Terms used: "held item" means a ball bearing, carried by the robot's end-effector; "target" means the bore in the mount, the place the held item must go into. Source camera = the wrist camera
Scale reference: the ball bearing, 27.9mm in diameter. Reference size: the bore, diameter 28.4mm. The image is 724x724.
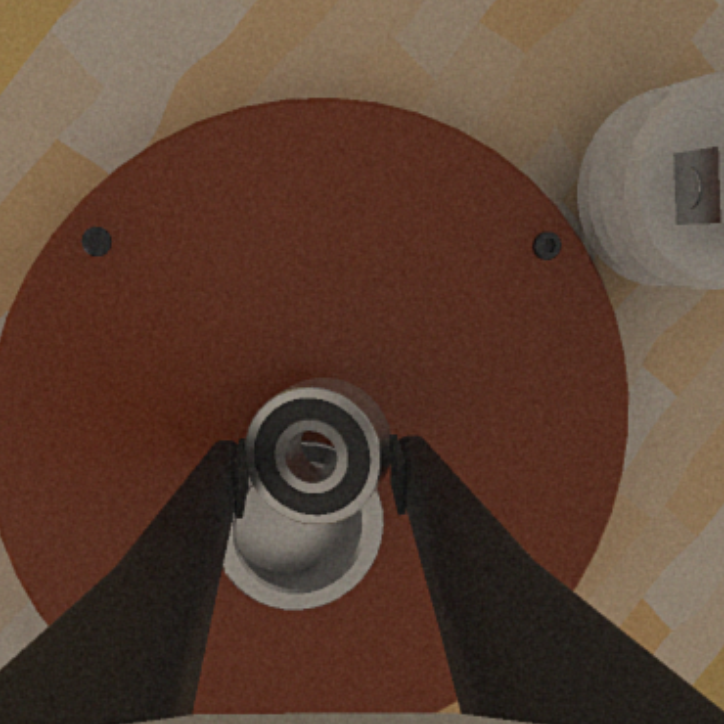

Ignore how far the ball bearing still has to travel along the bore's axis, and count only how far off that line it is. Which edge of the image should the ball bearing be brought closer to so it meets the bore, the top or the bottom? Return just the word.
bottom
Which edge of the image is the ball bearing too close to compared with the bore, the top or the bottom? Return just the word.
top
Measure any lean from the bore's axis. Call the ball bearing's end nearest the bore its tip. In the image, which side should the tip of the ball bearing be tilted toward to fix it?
Left
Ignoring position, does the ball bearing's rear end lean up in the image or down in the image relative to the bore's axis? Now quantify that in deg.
2 degrees down
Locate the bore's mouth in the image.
[300, 528]
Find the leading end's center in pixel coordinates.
[325, 444]
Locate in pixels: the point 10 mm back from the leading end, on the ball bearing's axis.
[312, 455]
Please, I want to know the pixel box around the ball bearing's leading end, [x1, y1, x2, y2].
[262, 377, 392, 508]
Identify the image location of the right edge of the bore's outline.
[363, 525]
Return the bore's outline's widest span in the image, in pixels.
130
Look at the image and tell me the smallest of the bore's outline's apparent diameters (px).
122
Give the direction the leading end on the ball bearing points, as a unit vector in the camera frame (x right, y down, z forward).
[0.33, -0.21, 0.92]
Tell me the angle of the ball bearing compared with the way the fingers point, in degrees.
16
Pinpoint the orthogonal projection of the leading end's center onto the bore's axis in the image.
[308, 538]
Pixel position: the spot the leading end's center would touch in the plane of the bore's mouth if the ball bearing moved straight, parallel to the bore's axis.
[316, 436]
